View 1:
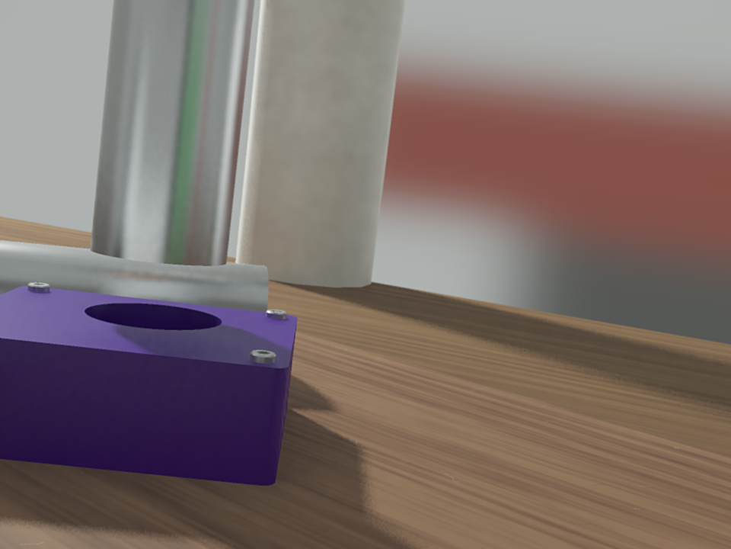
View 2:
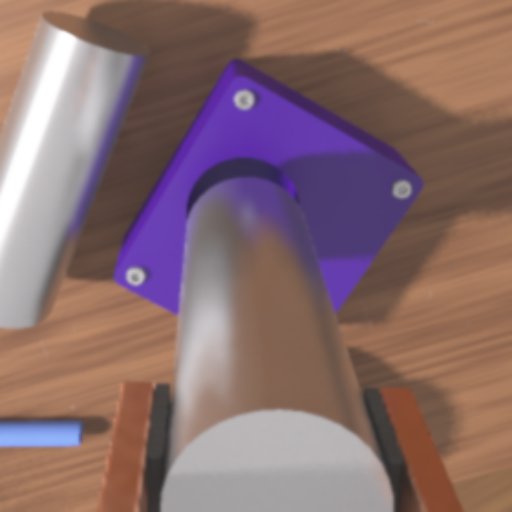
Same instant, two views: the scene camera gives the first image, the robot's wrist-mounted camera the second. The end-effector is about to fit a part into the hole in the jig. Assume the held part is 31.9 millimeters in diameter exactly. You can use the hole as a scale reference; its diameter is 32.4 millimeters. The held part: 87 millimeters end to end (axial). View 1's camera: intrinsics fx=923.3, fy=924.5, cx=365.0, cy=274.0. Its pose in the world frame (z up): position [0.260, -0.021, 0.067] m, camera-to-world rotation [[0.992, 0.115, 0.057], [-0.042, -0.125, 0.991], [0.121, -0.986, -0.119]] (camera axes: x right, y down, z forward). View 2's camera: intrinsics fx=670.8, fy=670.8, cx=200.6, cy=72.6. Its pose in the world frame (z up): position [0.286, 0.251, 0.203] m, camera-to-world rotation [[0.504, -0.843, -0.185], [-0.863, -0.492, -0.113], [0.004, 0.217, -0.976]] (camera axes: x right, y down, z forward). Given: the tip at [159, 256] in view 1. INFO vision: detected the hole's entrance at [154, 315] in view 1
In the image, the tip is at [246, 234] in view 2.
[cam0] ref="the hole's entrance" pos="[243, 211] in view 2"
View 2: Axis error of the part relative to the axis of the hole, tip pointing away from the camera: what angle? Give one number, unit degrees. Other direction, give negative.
+1
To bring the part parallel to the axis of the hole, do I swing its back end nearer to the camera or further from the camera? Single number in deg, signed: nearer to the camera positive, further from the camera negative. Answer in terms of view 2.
-1
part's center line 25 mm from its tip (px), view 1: [170, 151]
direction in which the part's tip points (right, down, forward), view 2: [0.02, -0.20, 0.98]
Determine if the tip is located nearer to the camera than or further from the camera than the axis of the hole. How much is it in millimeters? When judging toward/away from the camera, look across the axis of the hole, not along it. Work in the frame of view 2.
0 mm
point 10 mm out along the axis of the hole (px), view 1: [158, 274]
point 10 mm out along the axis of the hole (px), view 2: [245, 226]
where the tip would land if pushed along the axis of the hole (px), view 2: [242, 211]
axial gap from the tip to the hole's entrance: 14 mm
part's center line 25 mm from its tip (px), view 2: [251, 282]
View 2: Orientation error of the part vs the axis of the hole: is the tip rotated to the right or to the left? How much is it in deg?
1 deg right
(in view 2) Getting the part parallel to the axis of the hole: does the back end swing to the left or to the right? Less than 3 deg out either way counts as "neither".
neither
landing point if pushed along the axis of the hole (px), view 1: [153, 315]
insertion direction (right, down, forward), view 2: [0.00, -0.22, 0.98]
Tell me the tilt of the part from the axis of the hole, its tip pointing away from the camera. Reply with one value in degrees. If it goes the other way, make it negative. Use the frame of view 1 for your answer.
-1
